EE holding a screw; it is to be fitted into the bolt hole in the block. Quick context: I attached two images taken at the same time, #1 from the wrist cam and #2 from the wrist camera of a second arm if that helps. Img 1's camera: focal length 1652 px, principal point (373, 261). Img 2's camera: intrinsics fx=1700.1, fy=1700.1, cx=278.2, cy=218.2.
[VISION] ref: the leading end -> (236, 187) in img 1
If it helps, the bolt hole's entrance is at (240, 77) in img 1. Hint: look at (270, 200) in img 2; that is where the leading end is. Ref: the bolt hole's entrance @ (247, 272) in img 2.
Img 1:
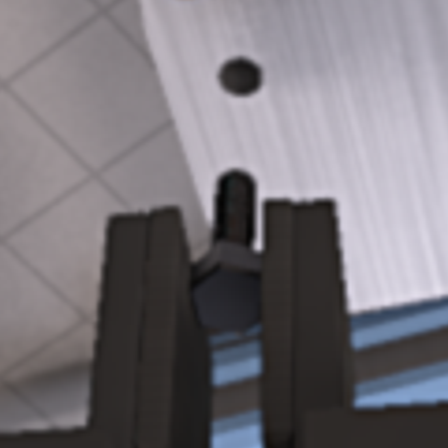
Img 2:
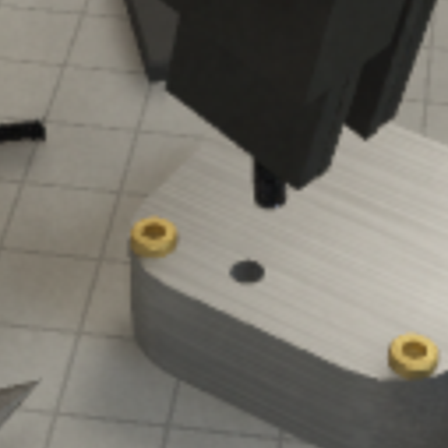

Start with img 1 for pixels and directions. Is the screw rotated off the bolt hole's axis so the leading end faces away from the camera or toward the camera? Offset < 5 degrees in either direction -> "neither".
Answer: away
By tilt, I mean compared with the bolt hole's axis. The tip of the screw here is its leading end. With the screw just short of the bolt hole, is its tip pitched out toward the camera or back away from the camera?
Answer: Back away from the camera
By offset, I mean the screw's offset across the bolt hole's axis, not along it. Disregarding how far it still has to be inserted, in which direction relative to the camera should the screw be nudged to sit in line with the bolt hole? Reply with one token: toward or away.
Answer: toward
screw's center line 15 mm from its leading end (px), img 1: (232, 270)
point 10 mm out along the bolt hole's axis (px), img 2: (249, 212)
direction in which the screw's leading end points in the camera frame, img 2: [0.03, 0.80, 0.60]
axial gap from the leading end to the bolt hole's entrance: 14 mm
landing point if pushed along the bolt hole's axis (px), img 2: (266, 285)
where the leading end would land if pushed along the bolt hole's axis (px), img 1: (242, 107)
